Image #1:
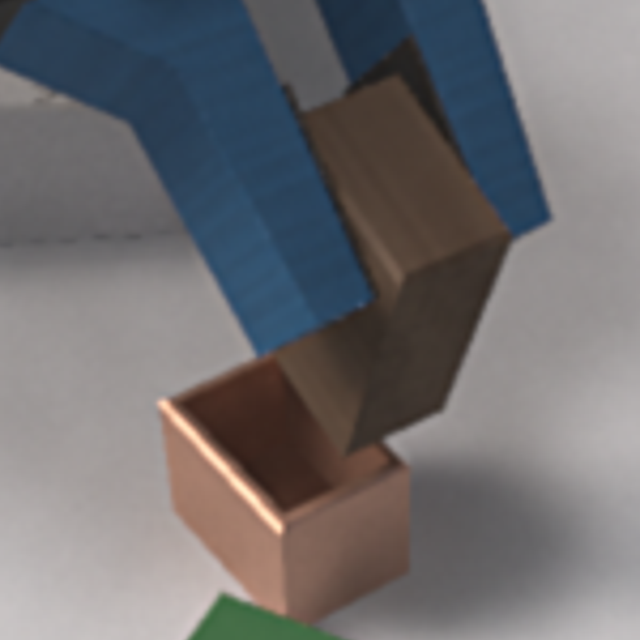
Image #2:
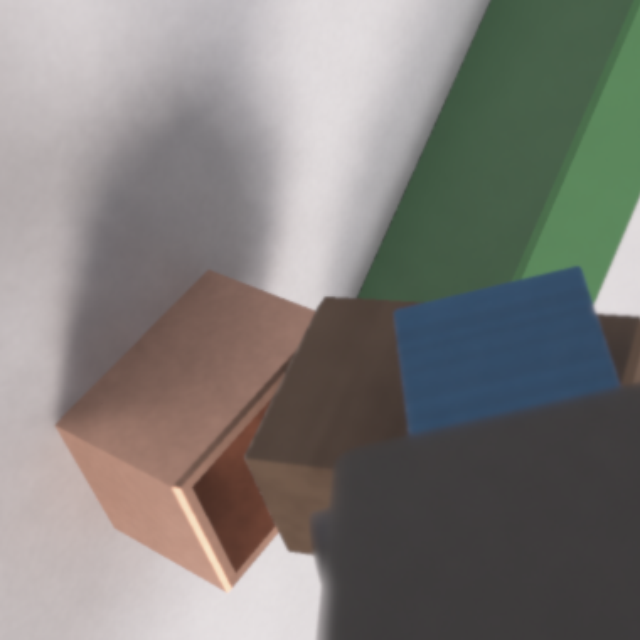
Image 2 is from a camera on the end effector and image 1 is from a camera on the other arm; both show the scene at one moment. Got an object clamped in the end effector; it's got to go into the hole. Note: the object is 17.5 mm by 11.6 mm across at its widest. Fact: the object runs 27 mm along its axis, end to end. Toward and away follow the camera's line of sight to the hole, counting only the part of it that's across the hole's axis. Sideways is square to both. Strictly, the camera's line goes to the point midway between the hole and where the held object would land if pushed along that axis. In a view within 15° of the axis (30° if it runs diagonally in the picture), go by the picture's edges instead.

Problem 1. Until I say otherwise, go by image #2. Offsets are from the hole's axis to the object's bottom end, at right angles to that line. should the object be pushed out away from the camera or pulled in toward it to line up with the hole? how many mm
pushed out away from the camera, 6 mm
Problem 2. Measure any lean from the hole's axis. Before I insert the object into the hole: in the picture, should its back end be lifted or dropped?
Dropped
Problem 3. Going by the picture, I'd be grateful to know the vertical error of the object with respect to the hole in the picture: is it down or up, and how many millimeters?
Up, 3 mm
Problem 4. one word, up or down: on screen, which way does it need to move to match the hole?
down
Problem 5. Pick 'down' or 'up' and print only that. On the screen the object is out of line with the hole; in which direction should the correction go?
down
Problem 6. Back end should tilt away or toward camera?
toward
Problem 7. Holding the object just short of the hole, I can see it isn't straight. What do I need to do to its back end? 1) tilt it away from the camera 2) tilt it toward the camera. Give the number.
2
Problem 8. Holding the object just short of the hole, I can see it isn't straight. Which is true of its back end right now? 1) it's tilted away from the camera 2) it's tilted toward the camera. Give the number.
1
